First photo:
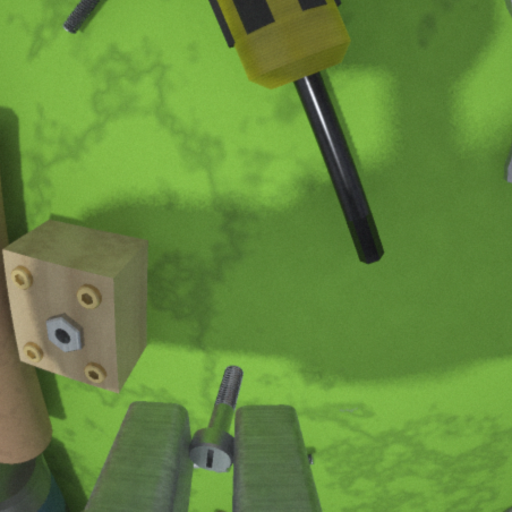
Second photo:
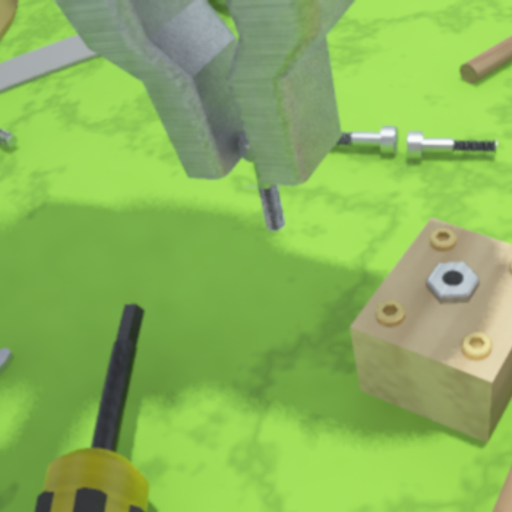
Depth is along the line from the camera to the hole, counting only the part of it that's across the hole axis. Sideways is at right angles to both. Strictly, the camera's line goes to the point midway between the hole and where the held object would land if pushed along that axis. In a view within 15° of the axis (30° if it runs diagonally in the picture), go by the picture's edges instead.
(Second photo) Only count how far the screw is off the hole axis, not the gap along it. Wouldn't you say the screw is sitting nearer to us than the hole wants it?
No
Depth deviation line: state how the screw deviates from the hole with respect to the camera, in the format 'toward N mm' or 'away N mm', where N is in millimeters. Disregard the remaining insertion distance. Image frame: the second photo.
away 20.9 mm
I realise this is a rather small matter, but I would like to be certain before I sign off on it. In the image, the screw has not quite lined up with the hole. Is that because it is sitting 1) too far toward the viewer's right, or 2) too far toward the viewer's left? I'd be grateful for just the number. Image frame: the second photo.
2
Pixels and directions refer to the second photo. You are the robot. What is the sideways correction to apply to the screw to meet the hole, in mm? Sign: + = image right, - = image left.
+33.2 mm
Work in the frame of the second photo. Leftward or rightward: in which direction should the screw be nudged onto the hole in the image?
Rightward
